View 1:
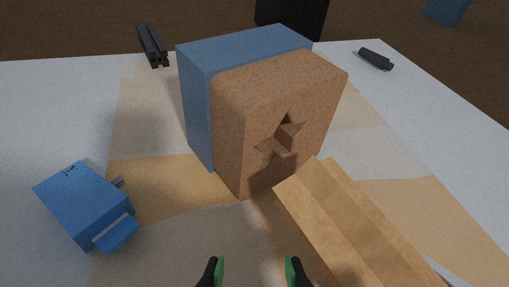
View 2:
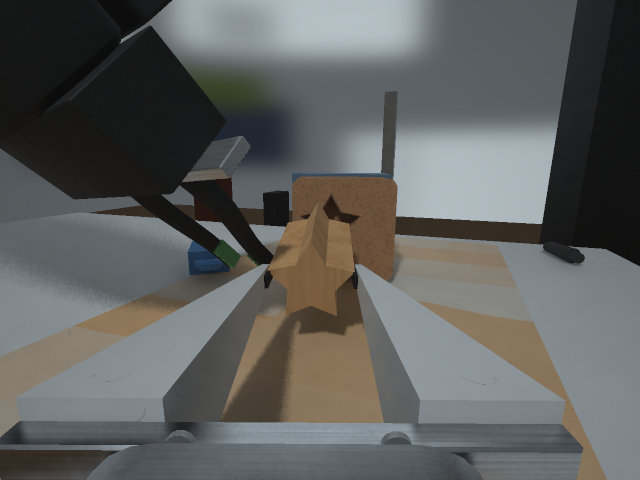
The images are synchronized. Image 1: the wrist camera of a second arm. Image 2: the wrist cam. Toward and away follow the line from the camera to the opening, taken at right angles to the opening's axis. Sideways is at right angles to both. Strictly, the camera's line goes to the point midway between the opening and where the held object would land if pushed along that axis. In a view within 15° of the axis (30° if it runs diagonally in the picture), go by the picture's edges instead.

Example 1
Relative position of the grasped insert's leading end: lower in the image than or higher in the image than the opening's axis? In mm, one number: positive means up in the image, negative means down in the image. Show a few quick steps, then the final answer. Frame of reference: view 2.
Tip at (318, 232), opening at (330, 226)
Gap along the axis ≈ 26.8 mm
Pushed straight in, it lands at (318, 225)
Its miss has a component of 0.7 px up in the image
Scale that way ≈ 1.26 px/mm
Offset = 0.7 / 1.26 = 0.6 mm
=> 0.6
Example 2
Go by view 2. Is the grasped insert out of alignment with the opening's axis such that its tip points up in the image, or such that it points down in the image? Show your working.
Tip at (318, 232)
50 mm back along its center line: (314, 261)
If it were straight, that would be at (319, 250)
The difference has a component of 11.5 px down in the image
At about 1.71 px/mm, that's 11.5 / 1.71 = 6.7 mm
Its tail end leans asin(6.7 / 50) = 8° that way, so its tip points up in the image
=> up
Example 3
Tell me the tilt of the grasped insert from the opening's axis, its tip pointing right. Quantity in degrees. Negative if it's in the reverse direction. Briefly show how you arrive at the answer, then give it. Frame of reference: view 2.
Tip at (318, 232)
50 mm back along its center line: (314, 261)
If it were straight, that would be at (319, 250)
The difference has a component of 4.9 px left
At about 1.77 px/mm, that's 4.9 / 1.77 = 2.8 mm
Its tail end leans asin(2.8 / 50) = 3° that way, so its tip points right
=> 3
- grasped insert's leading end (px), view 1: (299, 177)
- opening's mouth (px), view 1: (280, 142)
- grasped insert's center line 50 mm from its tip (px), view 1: (365, 260)
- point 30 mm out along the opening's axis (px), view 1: (315, 174)
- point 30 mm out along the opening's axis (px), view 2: (332, 234)
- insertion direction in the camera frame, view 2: [-0.02, -0.23, 0.97]
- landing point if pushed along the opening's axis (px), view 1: (269, 147)
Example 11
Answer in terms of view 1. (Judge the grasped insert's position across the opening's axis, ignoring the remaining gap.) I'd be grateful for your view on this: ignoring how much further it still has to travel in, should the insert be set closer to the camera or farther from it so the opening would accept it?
farther
